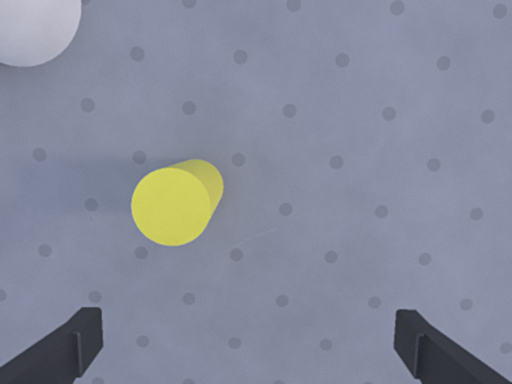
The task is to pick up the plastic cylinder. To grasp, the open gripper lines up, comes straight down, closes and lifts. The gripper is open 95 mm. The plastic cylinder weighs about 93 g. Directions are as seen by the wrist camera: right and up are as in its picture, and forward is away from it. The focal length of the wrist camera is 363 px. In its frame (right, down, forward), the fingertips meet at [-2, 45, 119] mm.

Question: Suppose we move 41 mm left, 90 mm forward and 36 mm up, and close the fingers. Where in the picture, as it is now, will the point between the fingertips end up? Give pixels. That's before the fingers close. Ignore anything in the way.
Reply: [181, 207]

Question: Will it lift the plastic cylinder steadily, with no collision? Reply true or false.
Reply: true
